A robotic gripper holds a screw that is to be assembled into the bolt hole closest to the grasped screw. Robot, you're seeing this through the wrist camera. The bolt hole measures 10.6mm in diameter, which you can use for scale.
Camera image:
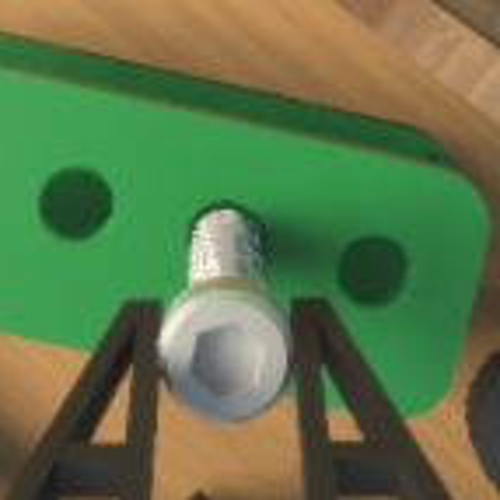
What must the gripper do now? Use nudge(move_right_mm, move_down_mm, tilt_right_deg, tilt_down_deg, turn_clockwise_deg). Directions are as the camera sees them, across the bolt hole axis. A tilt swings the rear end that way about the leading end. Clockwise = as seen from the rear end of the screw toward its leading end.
nudge(0.2, 0.0, 0, 0, 0)
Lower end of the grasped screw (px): x=225, y=241
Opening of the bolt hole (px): x=227, y=239
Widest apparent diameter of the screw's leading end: 65 px
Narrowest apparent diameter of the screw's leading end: 64 px
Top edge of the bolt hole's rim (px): x=227, y=203
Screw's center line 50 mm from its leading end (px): x=226, y=356
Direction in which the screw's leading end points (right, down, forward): [0.00, -0.06, 1.00]
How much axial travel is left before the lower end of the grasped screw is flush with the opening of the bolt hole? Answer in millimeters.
Hard to tell from nearly end-on: probably 0 to 14 mm. A look from the side would settle it.
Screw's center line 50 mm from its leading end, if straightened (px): x=226, y=356
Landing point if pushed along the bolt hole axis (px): x=225, y=239
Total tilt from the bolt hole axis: 0°
